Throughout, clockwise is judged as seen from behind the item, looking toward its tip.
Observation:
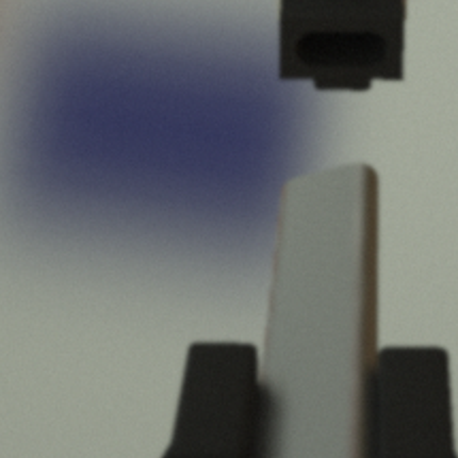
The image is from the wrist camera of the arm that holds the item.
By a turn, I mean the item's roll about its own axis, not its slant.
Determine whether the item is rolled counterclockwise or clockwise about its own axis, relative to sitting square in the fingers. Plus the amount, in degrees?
counterclockwise, 18 deg
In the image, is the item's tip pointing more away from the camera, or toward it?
away
